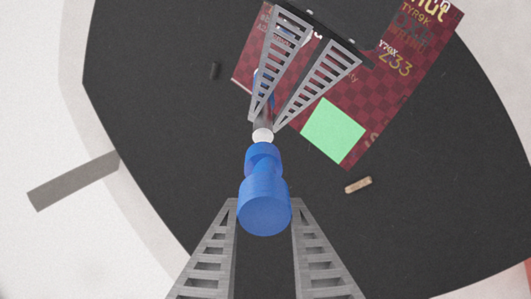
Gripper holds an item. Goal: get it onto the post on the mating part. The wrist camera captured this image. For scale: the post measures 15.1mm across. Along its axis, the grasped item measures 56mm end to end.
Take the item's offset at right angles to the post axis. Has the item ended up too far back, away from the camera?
No

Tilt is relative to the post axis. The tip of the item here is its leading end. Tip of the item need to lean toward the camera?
Yes

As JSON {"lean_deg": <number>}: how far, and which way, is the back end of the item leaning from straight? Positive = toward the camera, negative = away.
{"lean_deg": 12}

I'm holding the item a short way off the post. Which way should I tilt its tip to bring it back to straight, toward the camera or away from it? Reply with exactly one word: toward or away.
toward
